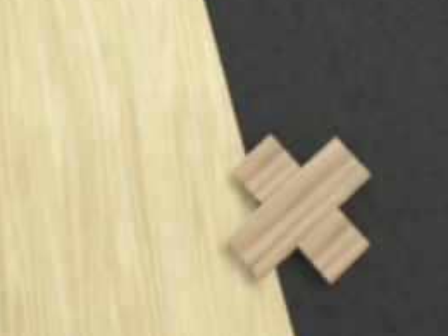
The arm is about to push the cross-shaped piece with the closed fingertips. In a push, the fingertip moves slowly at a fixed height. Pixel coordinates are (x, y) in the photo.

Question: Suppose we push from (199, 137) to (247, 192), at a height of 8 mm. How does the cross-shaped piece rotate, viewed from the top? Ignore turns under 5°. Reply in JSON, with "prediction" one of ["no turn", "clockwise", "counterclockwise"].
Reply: {"prediction": "counterclockwise"}
